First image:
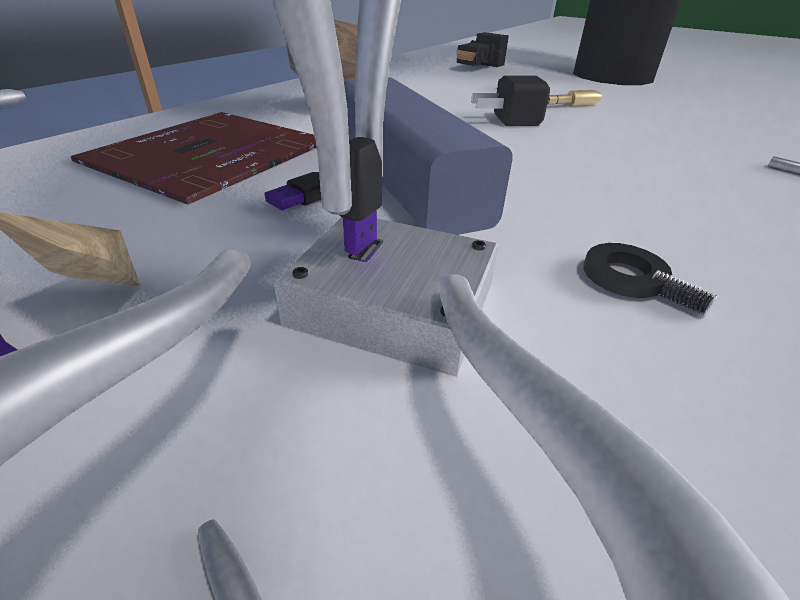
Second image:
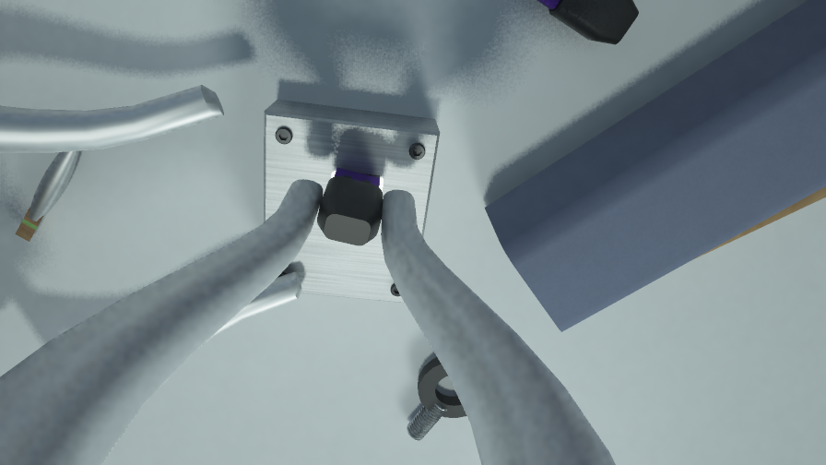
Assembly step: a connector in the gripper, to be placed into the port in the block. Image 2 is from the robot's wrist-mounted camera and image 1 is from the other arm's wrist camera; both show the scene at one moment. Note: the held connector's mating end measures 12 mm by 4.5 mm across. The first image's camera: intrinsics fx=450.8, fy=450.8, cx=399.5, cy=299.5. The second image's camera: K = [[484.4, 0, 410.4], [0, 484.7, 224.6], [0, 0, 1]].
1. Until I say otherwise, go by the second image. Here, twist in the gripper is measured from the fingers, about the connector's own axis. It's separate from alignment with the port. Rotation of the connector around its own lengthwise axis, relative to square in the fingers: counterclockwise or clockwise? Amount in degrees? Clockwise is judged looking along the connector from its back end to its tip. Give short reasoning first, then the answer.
Across its tip, its midline runs from (335, 174) to (378, 185)
Square in the fingers, that would run from (334, 177) to (378, 182)
So it's rolled about 8° clockwise
=> Clockwise, 8 degrees
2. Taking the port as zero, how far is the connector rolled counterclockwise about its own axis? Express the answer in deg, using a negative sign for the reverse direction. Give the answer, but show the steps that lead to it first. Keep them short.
Across its tip, its midline runs from (335, 174) to (378, 185)
Matched to the port, that would run from (334, 177) to (378, 182)
So it's rolled about 8° clockwise
=> -8
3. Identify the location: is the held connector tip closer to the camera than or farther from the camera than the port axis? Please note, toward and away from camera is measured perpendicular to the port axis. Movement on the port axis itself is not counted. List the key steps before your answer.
The second image: tip at (356, 180), port at (356, 184)
The first image: tip at (361, 245), port at (366, 249)
Let g be the gap along the axis, d the offset away from the second image's camera, and s the offset to the right in the second image
s ≈ -0.2 mm
In the second image it looks -1.3 mm out along the axis: 0.35 g + 0.94 d = -1.3
In the first image it looks 1.2 mm out along the axis: 0.85 g - 0.26 d + 0.45 s = 1.2
Solving: g = 1.0 mm, d = -1.7 mm
=> Closer
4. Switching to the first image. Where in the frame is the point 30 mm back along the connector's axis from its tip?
(358, 149)
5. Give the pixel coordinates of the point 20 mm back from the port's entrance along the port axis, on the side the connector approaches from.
(365, 188)
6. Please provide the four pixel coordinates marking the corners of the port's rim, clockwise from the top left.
(367, 238), (381, 241), (365, 260), (350, 257)
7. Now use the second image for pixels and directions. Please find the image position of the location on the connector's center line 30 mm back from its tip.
(347, 226)
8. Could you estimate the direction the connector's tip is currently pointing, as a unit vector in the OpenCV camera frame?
[-0.04, -0.42, 0.91]
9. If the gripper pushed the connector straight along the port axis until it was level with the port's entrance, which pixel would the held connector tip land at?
(357, 178)
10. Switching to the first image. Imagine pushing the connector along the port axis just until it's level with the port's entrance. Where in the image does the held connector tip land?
(361, 247)
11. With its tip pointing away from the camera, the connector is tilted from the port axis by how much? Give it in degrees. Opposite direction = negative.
0
